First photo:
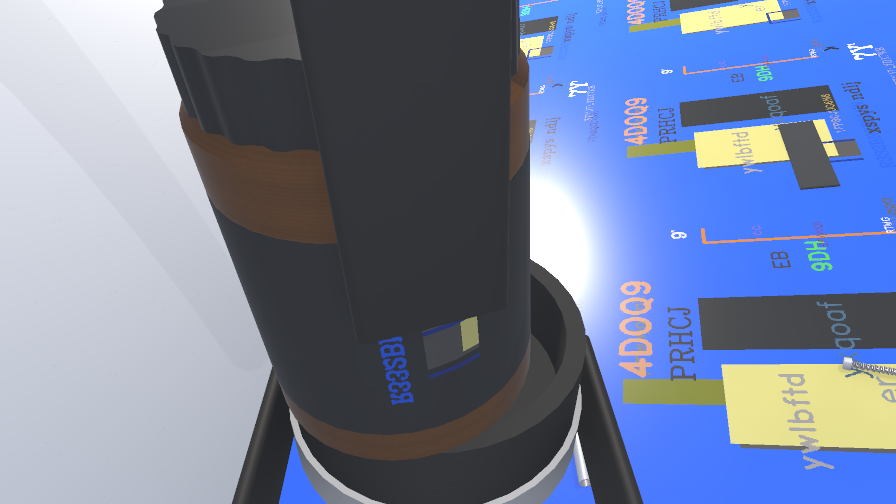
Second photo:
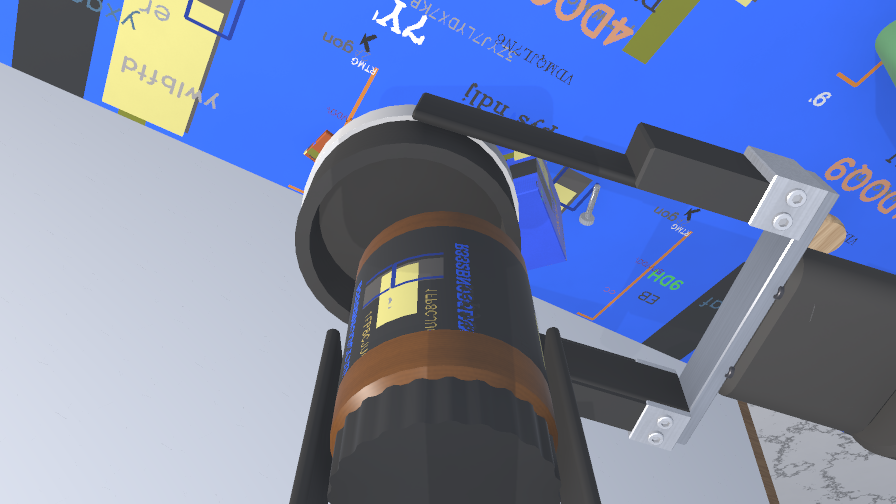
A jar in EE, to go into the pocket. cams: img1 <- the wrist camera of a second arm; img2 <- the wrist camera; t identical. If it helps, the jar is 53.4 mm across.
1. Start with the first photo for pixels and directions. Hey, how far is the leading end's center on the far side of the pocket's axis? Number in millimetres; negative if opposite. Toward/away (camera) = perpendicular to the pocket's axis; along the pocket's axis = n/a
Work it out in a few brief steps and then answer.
The first photo: leading end at (406, 357), pocket at (434, 325)
The second photo: leading end at (442, 280), pocket at (408, 250)
Let g be the gap along the axis, d the offset away from the first photo's camera, and s the offset to the right in the first photo
s ≈ -6.6 mm
In the first photo it looks -6.8 mm out along the axis: 0.71 g + 0.7 d + 0.02 s = -6.8
In the second photo it looks 11.3 mm across the axis (right is positive): -0.99 d + 0.15 s = 11.3
Solving: g = 2.8 mm, d = -12.4 mm
Answer: -12.4

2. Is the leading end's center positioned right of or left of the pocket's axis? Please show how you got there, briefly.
Leading end at (406, 357), pocket at (434, 325)
Gap along the axis ≈ 2.9 mm
Pushed straight in, it lands at (407, 366)
Its miss has a component of 28.9 px left
Scale that way ≈ 4.4 px/mm
Offset = 28.9 / 4.4 = 6.6 mm
Answer: left

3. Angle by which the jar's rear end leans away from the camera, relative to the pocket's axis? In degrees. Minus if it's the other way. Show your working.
Leading end at (406, 357)
10 mm back along its center line: (401, 325)
If it were straight, that would be at (405, 324)
The difference has a component of 0.7 px towards the camera
At about 3.4 px/mm, that's 0.7 / 3.4 = 0.2 mm
Its rear end leans asin(0.2 / 10) = 1° that way, so its leading end points away from the camera
Answer: -1

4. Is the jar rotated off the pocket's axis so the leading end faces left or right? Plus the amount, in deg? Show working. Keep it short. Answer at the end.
Leading end at (406, 357)
10 mm back along its center line: (401, 325)
If it were straight, that would be at (405, 324)
The difference has a component of 4.0 px left
At about 4.82 px/mm, that's 4.0 / 4.82 = 0.8 mm
Its rear end leans asin(0.8 / 10) = 5° that way, so its leading end points right
Answer: right, 5°
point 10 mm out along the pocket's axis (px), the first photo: (434, 293)
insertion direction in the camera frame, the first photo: [0.00, 0.78, 0.62]
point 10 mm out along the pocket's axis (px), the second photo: (407, 266)
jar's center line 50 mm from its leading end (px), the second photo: (443, 398)
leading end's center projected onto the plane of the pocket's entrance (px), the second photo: (442, 275)
